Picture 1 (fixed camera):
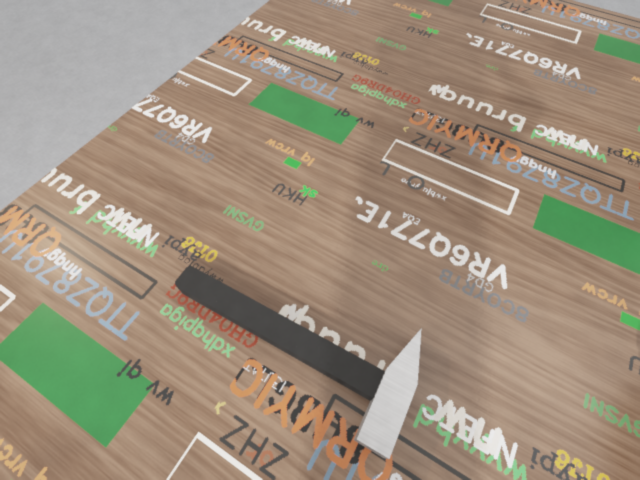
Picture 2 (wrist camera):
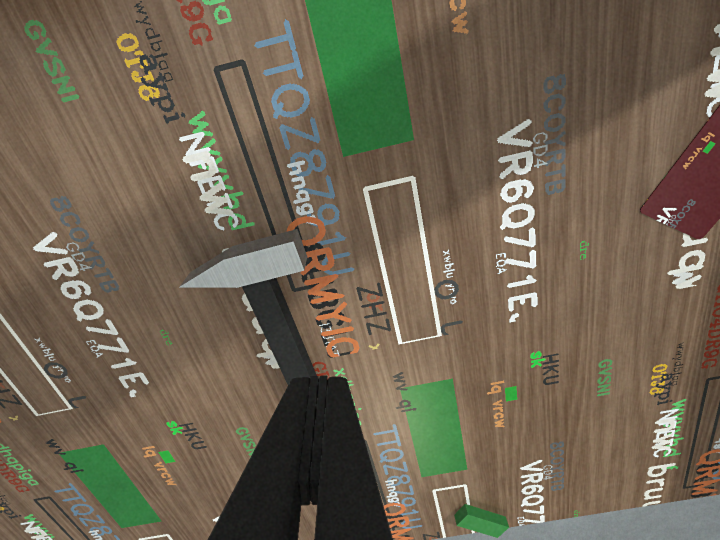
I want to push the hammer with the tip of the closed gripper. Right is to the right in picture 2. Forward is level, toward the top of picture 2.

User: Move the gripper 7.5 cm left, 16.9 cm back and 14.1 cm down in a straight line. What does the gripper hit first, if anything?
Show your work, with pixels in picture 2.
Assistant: Path of the gripper's tip: (319, 385) to (246, 422)
Height above the table: 15.9 cm to 1.8 cm
Nothing is in the way.
Answer: Nothing
